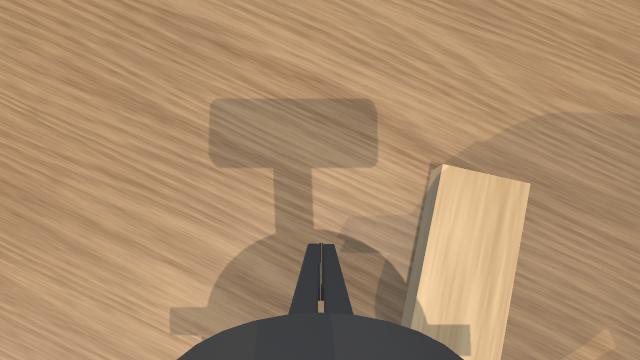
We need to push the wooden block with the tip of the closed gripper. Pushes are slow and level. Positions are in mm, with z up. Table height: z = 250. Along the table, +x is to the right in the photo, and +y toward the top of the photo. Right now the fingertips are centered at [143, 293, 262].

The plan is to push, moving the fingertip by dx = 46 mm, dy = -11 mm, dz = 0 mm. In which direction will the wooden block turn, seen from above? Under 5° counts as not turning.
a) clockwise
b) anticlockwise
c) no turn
b
